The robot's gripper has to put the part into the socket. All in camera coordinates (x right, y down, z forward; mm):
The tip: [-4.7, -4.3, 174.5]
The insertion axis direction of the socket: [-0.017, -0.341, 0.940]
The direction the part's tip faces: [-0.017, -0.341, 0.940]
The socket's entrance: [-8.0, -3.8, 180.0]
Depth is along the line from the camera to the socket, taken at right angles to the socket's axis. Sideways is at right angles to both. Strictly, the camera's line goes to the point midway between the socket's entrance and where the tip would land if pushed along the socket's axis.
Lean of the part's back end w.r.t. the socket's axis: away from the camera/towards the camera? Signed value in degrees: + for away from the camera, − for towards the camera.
0

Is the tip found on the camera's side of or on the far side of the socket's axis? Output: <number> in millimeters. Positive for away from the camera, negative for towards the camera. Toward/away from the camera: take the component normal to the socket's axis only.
-2.6

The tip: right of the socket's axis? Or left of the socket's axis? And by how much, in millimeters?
right, 3.1 mm
